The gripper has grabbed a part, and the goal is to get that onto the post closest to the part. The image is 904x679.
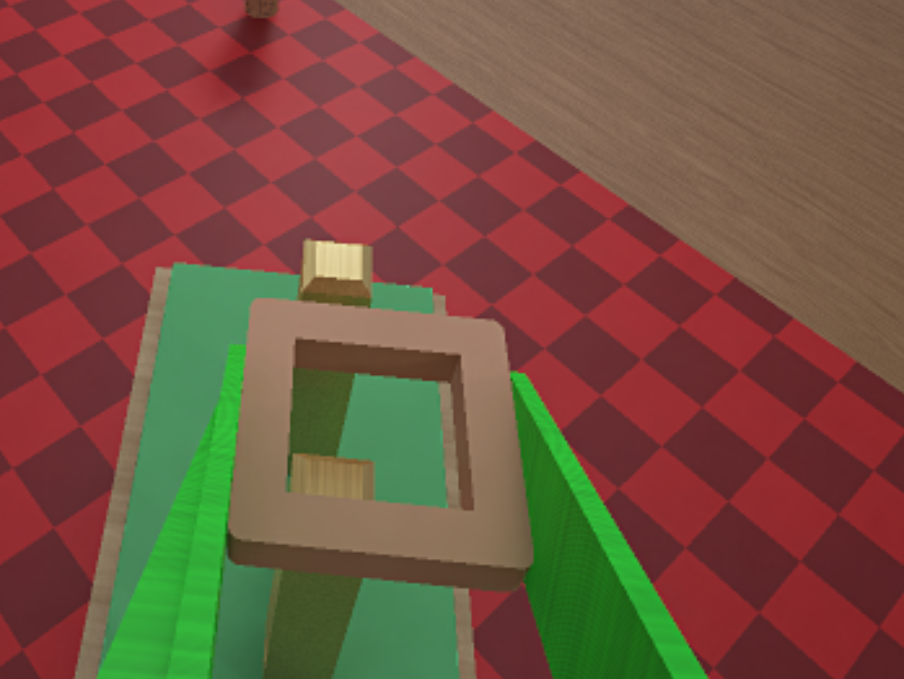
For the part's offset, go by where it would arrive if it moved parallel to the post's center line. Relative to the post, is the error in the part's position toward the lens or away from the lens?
Away from the lens

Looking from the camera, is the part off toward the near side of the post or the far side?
Far side

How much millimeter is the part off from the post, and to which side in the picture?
3.3 mm to the right

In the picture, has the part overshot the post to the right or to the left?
It has overshot to the right.

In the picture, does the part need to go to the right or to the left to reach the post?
It needs to go to the left.
